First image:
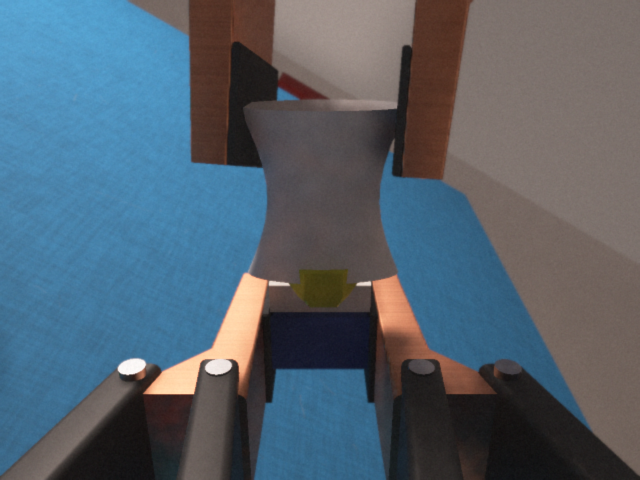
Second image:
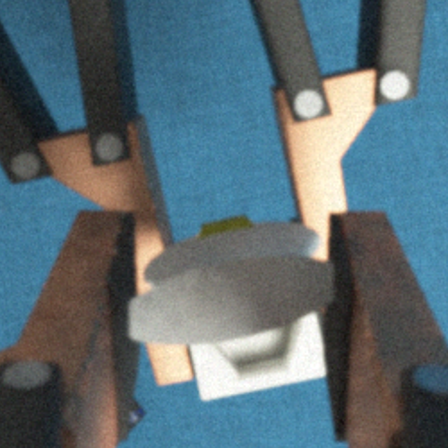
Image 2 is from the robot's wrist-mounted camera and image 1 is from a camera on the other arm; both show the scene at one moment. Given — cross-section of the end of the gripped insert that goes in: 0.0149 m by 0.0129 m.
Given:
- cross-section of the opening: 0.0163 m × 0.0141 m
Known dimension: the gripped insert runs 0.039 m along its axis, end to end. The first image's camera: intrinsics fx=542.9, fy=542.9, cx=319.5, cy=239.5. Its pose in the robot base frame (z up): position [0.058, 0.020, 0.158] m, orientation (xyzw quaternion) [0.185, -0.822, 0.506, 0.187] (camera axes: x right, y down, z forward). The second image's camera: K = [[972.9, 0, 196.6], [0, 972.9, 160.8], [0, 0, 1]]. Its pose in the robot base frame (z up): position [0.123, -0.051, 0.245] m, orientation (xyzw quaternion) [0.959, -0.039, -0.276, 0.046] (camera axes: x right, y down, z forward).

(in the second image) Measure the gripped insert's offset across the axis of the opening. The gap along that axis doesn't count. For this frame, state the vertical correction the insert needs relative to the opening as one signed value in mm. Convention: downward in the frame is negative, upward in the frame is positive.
-14 mm

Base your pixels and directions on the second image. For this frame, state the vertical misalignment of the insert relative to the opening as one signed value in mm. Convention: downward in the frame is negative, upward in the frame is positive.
+14 mm

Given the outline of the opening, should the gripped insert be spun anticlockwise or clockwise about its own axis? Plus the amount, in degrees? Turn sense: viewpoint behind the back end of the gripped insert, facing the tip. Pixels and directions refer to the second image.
0°
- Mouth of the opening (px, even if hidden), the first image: [319, 264]
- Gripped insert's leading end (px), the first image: [323, 295]
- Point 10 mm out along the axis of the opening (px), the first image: [319, 224]
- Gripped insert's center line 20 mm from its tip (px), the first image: [323, 206]
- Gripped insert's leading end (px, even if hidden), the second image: [231, 252]
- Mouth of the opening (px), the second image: [253, 332]
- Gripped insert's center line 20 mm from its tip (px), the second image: [231, 273]
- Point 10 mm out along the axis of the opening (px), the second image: [254, 347]
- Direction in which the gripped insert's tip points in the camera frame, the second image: [0.03, -0.07, 1.00]
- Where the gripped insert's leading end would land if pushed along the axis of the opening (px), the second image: [231, 252]
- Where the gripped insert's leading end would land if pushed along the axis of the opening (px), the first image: [323, 296]

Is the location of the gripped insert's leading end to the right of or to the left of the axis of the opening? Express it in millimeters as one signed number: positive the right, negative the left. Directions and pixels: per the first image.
1
